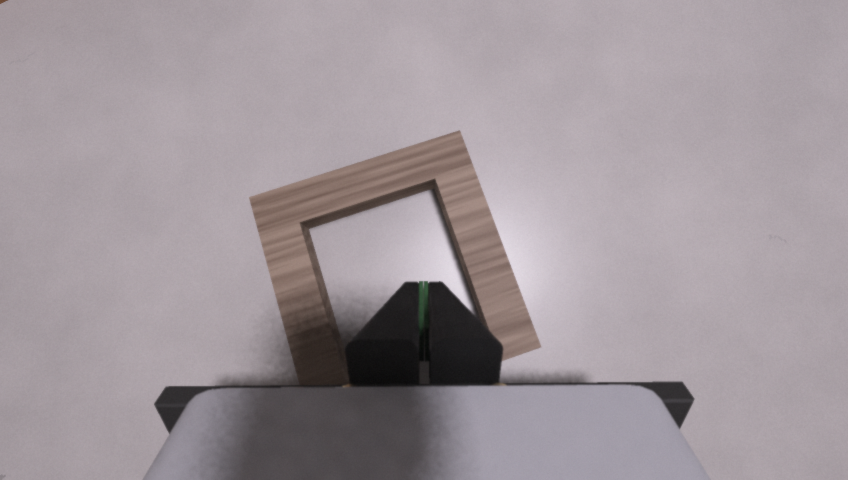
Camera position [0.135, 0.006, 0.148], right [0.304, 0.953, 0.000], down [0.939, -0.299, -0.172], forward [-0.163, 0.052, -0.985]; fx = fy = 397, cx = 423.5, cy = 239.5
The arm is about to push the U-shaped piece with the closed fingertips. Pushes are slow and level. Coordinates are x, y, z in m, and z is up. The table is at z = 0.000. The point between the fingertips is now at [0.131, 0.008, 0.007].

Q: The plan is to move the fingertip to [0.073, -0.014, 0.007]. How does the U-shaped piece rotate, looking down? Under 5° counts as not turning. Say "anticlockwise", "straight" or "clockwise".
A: straight

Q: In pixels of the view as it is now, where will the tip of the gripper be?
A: [319, 165]

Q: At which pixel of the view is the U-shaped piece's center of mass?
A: [385, 250]
